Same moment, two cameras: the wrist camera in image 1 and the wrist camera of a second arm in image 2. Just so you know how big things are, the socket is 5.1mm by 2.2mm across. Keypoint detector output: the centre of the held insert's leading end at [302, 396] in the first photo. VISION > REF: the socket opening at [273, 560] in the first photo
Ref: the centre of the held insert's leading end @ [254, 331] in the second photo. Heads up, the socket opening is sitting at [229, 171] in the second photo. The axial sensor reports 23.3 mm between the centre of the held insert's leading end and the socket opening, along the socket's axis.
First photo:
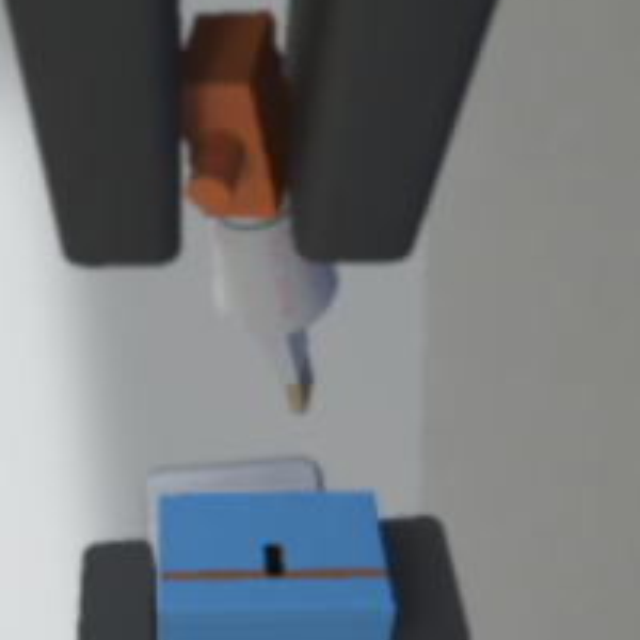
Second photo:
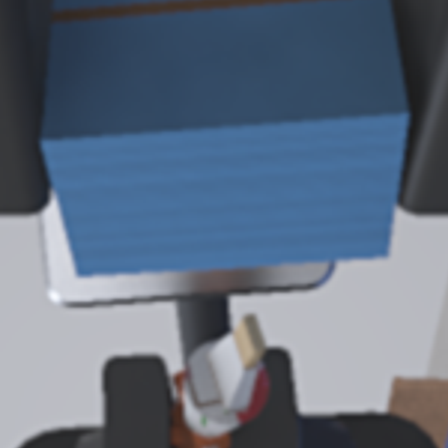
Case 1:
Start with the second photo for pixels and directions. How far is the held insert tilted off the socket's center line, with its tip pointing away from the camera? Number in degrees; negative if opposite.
-14
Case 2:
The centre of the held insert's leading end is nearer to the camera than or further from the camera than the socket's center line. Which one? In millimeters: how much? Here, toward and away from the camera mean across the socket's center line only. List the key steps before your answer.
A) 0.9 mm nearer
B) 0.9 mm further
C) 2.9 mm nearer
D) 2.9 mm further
Tip at [254, 331], socket at [229, 171]
Gap along the axis ≈ 23.3 mm
Pushed straight in, it lands at [249, 177]
Its miss has a component of 7.5 px nearer to the camera
Scale that way ≈ 8.22 px/mm
Offset = 7.5 / 8.22 = 0.9 mm
Answer: A
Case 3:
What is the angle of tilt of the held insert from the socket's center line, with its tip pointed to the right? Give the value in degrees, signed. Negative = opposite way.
13
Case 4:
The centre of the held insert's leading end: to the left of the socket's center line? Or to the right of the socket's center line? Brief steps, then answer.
Tip at [254, 331], socket at [229, 171]
Gap along the axis ≈ 23.3 mm
Pushed straight in, it lands at [249, 177]
Its miss has a component of 19.4 px to the right
Scale that way ≈ 11.18 px/mm
Offset = 19.4 / 11.18 = 1.7 mm
Answer: right
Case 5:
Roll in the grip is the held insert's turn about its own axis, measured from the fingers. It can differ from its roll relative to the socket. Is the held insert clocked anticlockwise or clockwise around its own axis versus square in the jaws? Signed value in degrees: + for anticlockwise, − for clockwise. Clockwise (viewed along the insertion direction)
-15
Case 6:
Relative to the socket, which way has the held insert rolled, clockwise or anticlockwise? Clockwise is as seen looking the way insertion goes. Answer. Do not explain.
clockwise
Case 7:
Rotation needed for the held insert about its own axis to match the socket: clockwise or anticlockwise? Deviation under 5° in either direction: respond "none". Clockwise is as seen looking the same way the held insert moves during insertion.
anticlockwise
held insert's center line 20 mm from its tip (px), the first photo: [270, 260]
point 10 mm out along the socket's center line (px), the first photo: [278, 497]
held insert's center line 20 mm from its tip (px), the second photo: [220, 391]
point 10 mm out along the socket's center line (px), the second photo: [233, 245]
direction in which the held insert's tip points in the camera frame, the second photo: [0.13, -0.27, -0.95]
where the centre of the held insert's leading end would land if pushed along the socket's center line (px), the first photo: [288, 553]
